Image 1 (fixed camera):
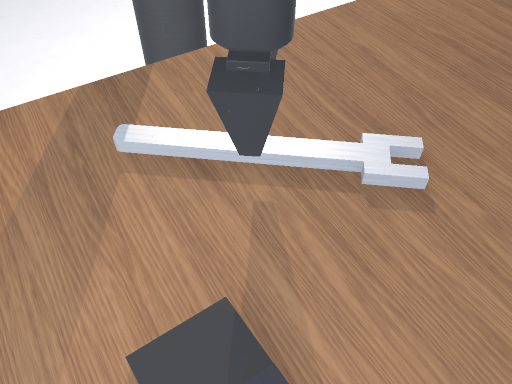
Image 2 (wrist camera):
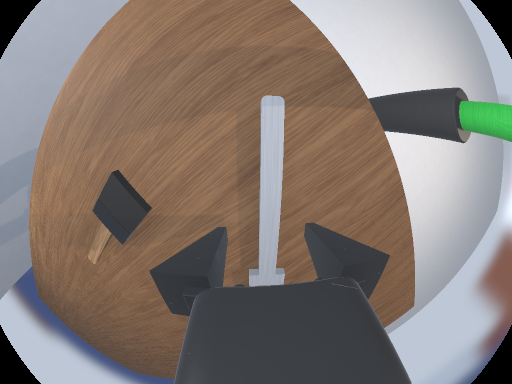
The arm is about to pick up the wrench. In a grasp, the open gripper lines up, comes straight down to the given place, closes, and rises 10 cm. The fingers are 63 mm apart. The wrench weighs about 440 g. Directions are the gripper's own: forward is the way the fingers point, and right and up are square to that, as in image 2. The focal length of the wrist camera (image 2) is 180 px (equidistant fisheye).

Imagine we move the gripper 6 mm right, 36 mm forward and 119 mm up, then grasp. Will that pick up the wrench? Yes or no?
No

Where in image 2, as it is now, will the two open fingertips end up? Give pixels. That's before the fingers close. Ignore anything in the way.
(231, 85) and (303, 86)

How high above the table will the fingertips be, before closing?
4 mm

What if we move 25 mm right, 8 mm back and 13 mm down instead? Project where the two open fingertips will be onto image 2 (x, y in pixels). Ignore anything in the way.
(258, 250) and (332, 243)

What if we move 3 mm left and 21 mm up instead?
(220, 209) and (303, 206)
